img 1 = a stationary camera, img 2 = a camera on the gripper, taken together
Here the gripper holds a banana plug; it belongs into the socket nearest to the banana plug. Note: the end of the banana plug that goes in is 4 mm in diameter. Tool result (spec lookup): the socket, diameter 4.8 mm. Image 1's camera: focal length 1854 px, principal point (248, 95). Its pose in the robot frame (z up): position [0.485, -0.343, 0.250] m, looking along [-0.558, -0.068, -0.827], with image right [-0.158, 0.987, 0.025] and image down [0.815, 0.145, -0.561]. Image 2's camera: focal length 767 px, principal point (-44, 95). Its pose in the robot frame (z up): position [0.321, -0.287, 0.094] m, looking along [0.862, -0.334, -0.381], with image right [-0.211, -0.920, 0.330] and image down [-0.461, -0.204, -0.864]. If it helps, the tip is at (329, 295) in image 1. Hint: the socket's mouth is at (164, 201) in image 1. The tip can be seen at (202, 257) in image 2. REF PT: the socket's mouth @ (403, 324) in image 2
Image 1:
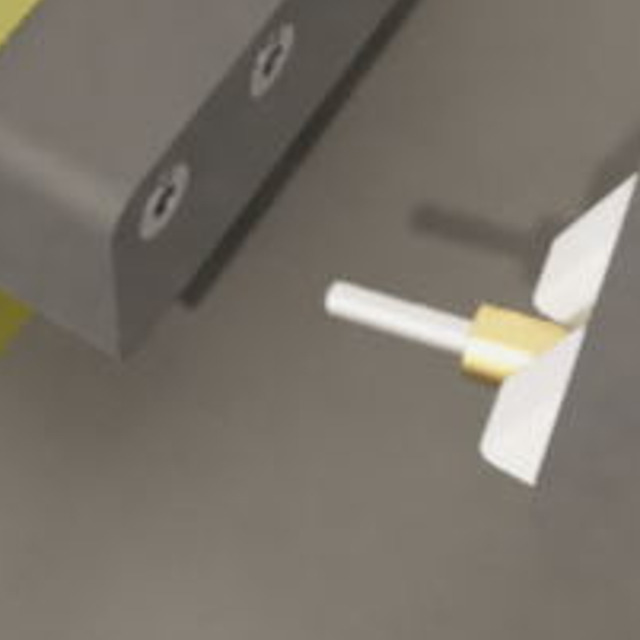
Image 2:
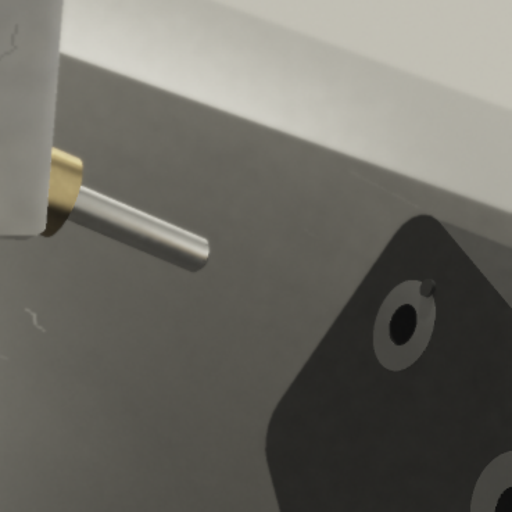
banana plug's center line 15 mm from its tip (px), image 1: (450, 332)
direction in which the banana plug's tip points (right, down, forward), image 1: [-0.92, -0.26, 0.28]
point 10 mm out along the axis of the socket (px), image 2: (317, 290)
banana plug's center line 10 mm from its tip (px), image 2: (124, 224)
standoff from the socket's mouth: 0.023 m
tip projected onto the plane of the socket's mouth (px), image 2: (398, 335)
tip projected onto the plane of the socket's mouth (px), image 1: (166, 203)

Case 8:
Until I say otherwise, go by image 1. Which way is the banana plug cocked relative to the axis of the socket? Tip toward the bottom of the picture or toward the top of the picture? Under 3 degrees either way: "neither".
down

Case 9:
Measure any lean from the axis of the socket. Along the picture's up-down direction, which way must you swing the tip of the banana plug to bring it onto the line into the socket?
Upward

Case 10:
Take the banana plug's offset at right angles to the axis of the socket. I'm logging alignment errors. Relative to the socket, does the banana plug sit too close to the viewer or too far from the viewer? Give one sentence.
It sits too far from the viewer.

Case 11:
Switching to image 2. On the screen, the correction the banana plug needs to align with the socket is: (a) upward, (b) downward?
(a) upward

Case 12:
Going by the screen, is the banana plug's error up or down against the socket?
The error is down on the screen.
